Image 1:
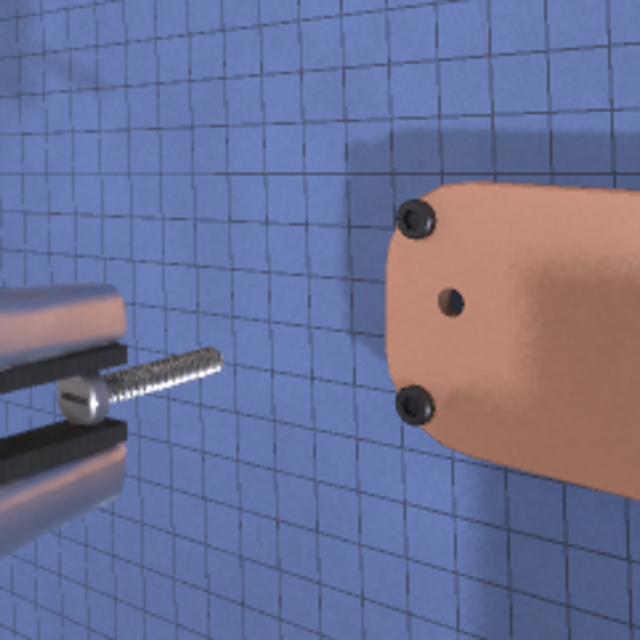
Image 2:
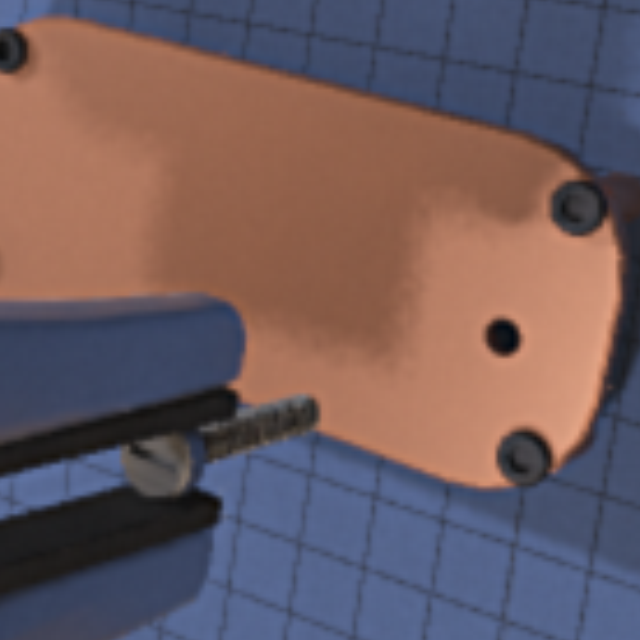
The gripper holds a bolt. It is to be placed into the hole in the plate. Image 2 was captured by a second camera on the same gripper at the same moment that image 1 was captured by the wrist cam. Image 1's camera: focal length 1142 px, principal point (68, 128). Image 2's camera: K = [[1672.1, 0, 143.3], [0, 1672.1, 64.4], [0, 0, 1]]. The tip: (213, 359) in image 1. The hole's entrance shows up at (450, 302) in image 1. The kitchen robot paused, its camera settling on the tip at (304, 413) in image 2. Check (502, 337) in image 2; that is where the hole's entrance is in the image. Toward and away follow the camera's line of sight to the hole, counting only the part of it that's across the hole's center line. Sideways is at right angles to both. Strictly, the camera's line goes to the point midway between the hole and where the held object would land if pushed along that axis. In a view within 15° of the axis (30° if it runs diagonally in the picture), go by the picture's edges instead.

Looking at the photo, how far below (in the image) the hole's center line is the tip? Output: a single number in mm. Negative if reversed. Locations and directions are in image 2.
0.0
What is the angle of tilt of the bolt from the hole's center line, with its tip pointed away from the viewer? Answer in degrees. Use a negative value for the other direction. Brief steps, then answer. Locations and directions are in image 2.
Tip at (304, 413)
20 mm back along its center line: (155, 456)
If it were straight, that would be at (160, 468)
The difference has a component of 0.6 px away from the viewer
At about 12.34 px/mm, that's 0.6 / 12.34 = 0.0 mm
Its rear end leans asin(0.0 / 20) = 0° that way
Answer: 0
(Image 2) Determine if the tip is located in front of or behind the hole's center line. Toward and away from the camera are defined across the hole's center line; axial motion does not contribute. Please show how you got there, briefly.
Image 2: tip at (304, 413), hole at (502, 337)
Image 1: tip at (213, 359), hole at (450, 302)
Let g be the gap along the axis, d the offset away from image 2's camera, and s the offset downward in image 2
s ≈ 0.0 mm
In image 2 it looks 15.9 mm out along the axis: 0.4 g + 0.92 d = 15.9
In image 1 it looks 25.4 mm out along the axis: 0.54 g - 0.8 d + 0.27 s = 25.4
Solving: g = 44.2 mm, d = -1.9 mm
Answer: In front
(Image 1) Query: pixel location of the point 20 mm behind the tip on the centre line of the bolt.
(76, 397)
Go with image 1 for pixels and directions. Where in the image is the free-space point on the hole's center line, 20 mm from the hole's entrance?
(360, 321)
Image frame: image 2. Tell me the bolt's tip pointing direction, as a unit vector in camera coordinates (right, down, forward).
[0.57, 0.03, 0.82]
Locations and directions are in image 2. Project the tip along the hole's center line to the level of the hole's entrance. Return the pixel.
(520, 330)
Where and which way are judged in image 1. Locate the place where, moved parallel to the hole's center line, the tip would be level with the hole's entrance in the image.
(439, 310)
